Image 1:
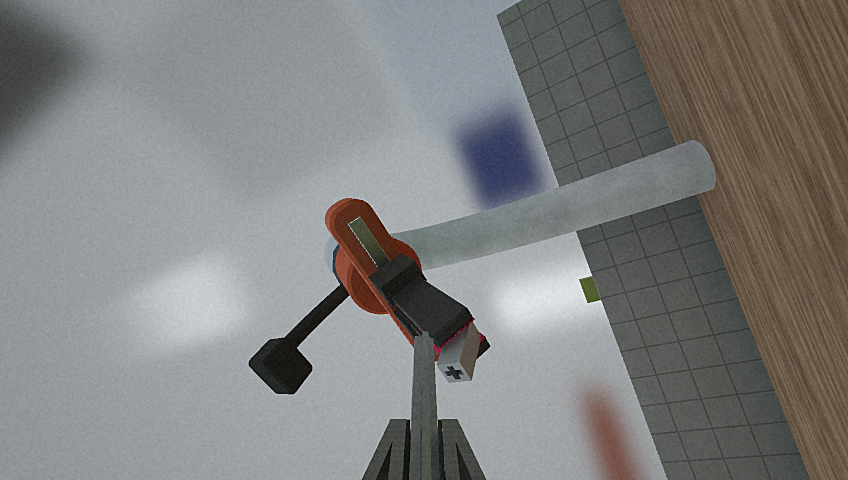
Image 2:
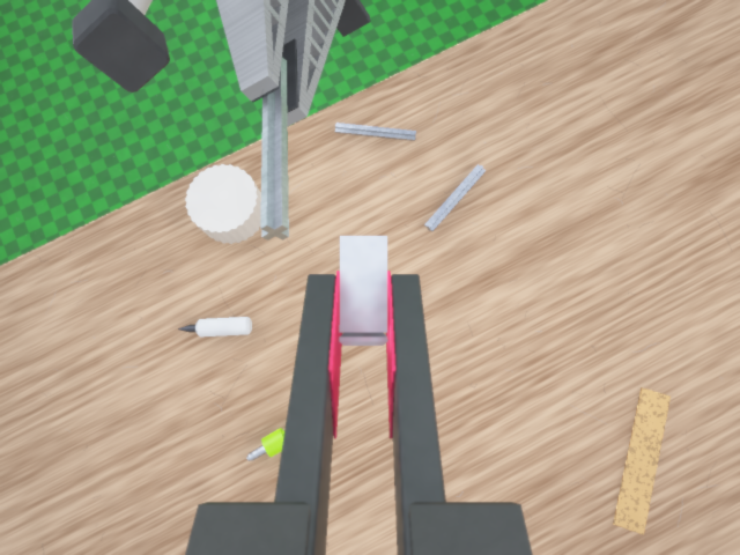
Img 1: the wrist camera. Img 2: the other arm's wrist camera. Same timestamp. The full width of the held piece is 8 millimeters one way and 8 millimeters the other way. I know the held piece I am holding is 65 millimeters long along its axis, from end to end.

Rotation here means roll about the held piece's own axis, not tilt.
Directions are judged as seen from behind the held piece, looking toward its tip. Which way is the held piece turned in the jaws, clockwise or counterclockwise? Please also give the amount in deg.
Clockwise, 9.5 degrees
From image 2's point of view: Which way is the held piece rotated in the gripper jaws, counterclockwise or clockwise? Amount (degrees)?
Counterclockwise, 9.5 degrees
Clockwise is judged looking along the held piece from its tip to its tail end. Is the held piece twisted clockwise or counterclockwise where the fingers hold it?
Counterclockwise
